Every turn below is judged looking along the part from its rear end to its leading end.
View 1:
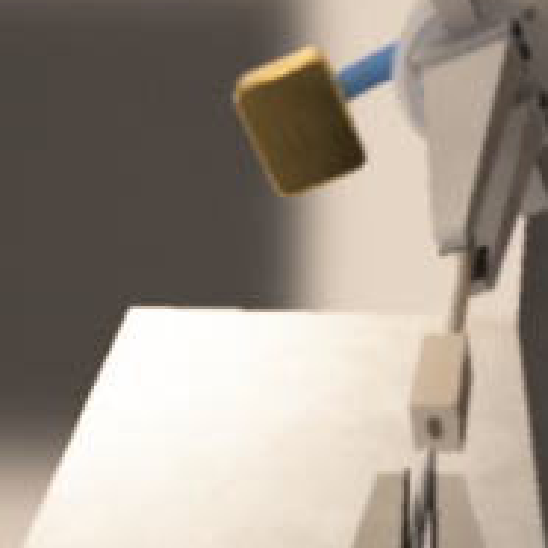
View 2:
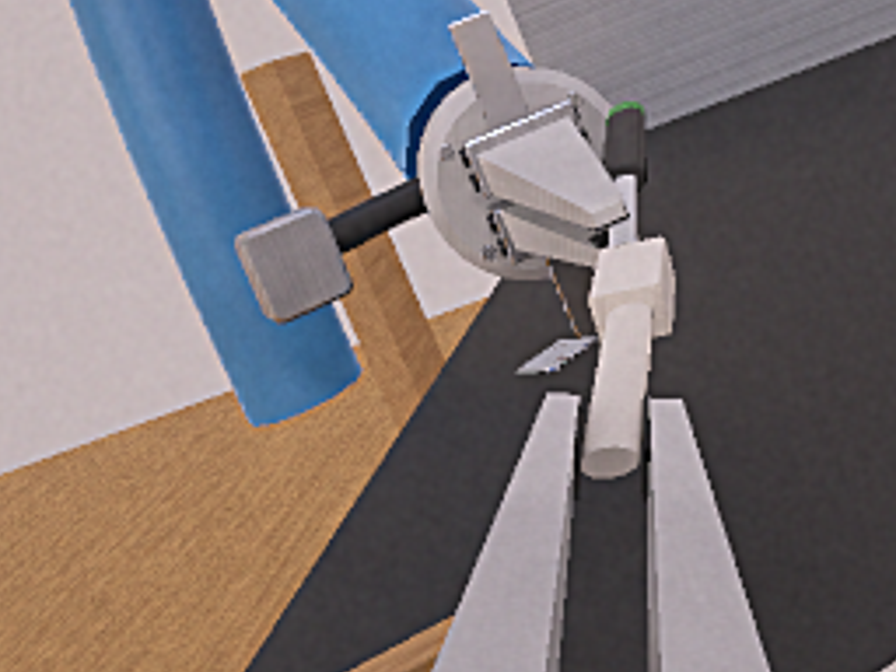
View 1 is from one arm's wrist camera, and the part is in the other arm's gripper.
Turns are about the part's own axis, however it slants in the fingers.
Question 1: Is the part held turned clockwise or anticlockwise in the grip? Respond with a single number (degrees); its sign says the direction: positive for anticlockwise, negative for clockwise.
17
